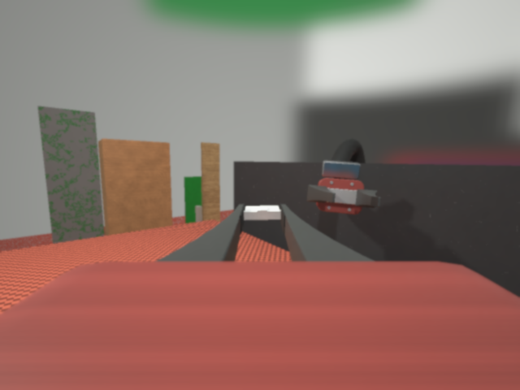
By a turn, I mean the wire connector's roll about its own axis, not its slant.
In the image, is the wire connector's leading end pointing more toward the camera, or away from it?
away
